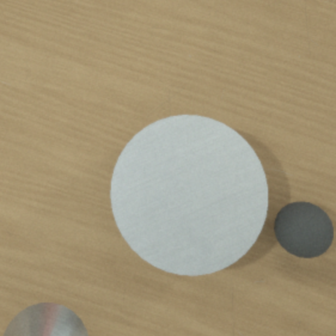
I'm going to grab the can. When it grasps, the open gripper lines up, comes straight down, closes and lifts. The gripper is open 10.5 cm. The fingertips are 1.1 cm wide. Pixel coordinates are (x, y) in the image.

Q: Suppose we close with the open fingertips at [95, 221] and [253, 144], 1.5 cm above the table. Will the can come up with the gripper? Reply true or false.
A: true
